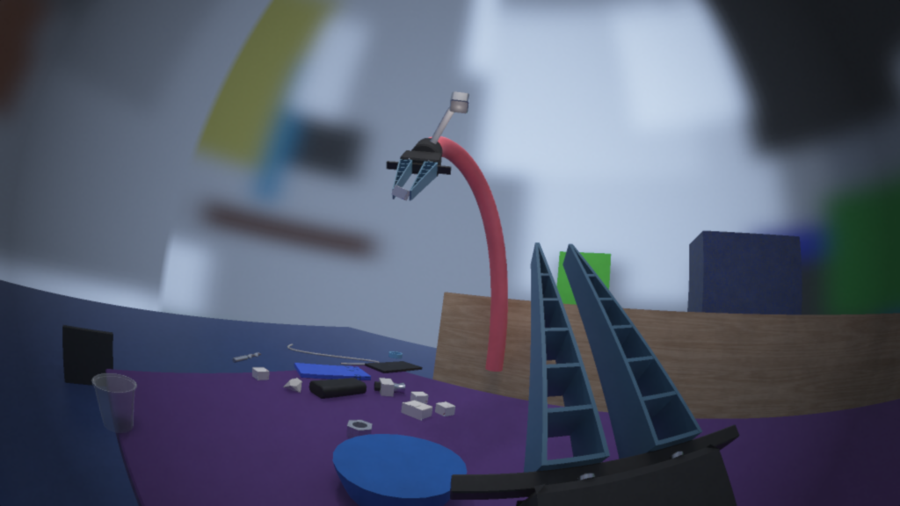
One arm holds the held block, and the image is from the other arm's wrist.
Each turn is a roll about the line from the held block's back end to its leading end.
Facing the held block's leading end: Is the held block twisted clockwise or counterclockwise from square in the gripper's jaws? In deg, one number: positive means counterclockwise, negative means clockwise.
-18
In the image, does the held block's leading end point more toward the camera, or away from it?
toward
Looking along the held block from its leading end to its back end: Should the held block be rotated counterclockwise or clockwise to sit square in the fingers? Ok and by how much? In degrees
18° counterclockwise
